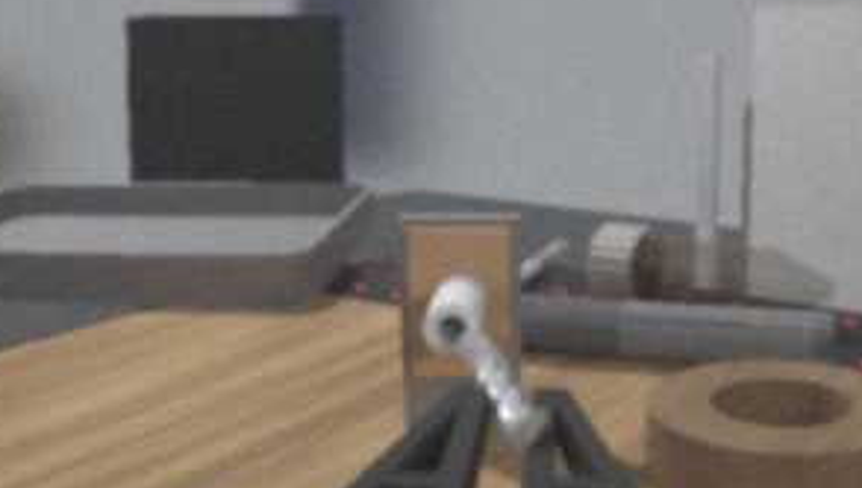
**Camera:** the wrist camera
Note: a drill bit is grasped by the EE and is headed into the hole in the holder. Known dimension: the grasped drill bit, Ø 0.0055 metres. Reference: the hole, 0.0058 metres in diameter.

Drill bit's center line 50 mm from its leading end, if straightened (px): x=449, y=453
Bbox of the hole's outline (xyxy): [435, 315, 466, 345]
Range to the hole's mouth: 18.7 cm
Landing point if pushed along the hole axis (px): x=475, y=331
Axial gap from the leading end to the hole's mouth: 8 mm
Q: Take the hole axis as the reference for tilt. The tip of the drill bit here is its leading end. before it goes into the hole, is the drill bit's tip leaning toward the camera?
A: no
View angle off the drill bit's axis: 9 deg
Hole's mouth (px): x=451, y=330
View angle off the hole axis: 17 deg
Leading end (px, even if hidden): x=472, y=343
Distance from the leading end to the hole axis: 5 mm
